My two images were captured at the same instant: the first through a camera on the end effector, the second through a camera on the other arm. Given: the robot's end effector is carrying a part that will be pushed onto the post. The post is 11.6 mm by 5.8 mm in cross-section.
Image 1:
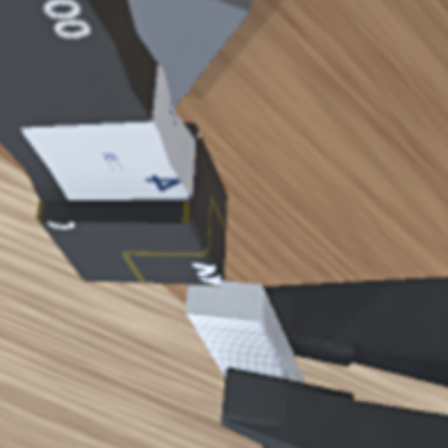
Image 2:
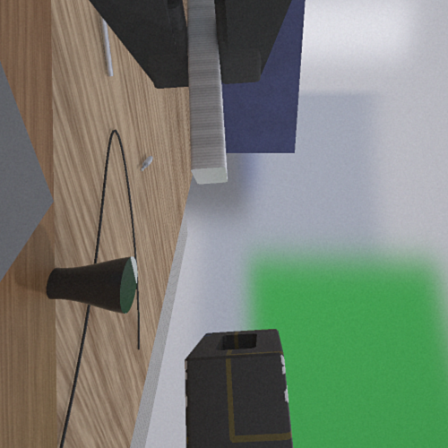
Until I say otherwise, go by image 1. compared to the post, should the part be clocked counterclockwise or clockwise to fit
clockwise
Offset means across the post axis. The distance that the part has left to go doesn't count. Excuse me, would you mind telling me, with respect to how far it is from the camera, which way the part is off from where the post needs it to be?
Too near the camera
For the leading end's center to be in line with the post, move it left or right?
Right
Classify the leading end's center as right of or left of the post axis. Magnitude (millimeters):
4.3 mm left
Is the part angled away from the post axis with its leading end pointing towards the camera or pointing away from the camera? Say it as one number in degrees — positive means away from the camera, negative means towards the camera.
0
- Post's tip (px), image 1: (224, 299)
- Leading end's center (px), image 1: (154, 236)
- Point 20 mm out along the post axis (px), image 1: (191, 239)
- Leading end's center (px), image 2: (237, 341)
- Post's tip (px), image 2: (210, 176)
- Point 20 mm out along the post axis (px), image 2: (216, 300)
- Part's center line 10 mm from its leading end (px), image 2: (242, 418)
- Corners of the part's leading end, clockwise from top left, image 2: (204, 332), (277, 328), (283, 352), (183, 358)
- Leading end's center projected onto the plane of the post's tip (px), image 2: (227, 179)
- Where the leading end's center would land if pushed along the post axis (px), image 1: (201, 316)
